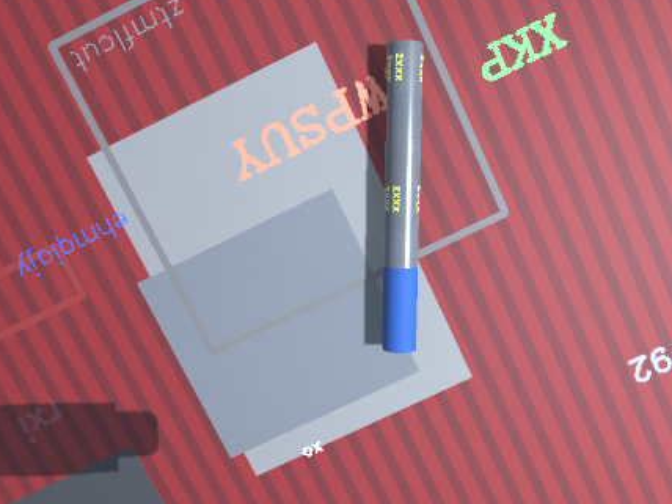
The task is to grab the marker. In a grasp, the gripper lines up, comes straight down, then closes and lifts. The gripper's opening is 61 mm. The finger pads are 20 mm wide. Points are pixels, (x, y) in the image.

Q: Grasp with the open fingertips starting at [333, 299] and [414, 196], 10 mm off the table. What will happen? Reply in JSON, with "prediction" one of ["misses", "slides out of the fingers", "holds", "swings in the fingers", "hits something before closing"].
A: {"prediction": "hits something before closing"}
